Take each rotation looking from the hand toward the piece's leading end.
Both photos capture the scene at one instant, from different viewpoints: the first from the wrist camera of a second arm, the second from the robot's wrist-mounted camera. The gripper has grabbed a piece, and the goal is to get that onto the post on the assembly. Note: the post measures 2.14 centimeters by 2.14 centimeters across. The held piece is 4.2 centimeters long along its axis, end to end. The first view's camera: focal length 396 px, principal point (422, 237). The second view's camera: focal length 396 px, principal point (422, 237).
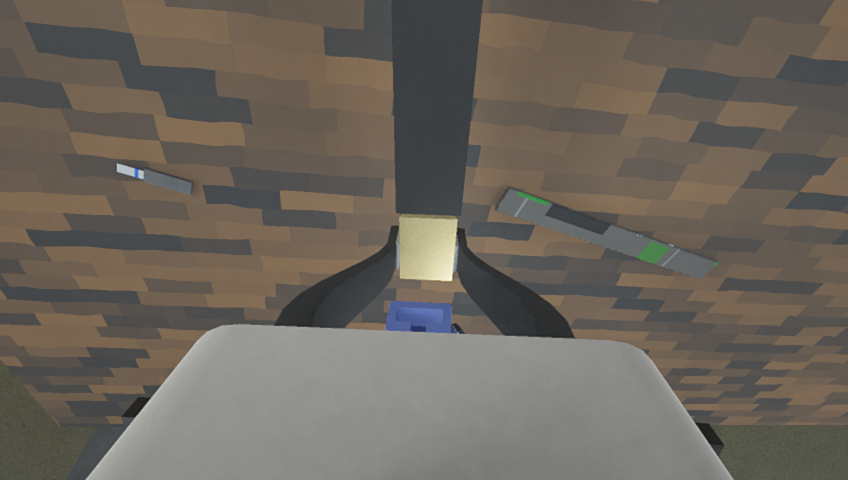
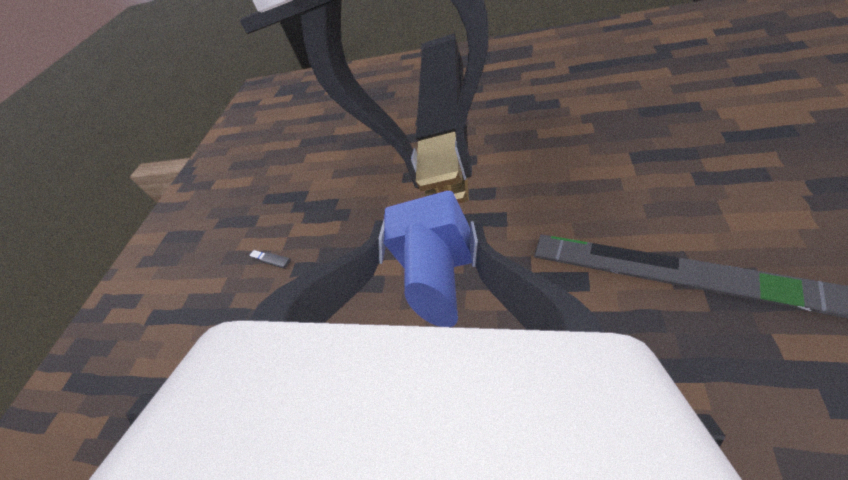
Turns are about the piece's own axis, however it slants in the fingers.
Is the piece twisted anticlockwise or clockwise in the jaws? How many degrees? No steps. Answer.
Anticlockwise, 21°
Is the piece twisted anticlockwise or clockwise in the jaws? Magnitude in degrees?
Anticlockwise, 21°
